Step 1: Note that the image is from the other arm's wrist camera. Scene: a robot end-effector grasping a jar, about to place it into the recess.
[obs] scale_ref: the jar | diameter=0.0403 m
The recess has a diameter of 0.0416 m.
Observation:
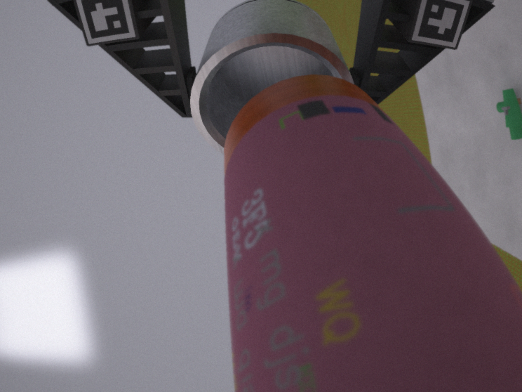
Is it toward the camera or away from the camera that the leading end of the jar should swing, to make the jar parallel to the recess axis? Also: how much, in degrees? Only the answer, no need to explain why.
11° toward

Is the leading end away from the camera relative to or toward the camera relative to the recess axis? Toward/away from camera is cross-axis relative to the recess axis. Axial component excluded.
toward

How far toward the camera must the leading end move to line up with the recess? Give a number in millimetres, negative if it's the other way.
-3.0

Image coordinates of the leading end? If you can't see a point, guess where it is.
(306, 149)

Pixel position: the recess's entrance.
(273, 110)

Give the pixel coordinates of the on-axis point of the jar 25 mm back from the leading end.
(335, 223)

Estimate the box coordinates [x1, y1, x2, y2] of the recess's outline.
[205, 49, 341, 158]

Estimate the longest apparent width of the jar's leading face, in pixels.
145

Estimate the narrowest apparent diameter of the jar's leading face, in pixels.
119

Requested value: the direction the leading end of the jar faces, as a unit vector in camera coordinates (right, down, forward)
[-0.11, -0.61, 0.79]

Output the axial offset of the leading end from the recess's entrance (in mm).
20.7

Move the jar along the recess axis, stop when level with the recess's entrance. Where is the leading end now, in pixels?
(298, 100)
